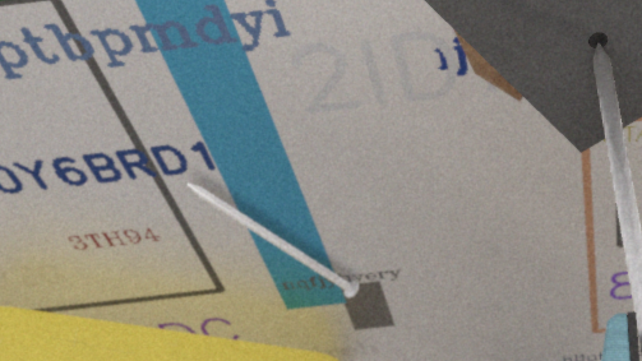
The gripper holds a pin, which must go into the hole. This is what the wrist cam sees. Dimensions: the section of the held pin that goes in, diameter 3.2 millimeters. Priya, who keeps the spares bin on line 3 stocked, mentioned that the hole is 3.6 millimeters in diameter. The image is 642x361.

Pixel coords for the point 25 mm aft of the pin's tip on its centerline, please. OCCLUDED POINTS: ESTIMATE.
(615, 139)

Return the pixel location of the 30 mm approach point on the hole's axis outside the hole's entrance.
(618, 157)

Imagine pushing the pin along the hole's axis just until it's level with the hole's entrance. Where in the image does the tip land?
(597, 40)

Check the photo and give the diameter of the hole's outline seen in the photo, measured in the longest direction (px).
20

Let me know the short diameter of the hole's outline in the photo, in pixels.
16

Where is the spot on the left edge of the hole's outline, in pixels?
(588, 42)

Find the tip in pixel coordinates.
(598, 43)

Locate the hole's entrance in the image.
(598, 40)

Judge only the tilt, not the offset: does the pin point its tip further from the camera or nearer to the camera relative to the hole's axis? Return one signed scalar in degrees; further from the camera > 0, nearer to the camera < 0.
0.1

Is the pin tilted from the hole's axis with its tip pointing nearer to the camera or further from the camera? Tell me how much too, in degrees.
0.1° further

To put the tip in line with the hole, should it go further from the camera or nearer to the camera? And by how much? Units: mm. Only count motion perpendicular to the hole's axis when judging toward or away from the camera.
0 mm
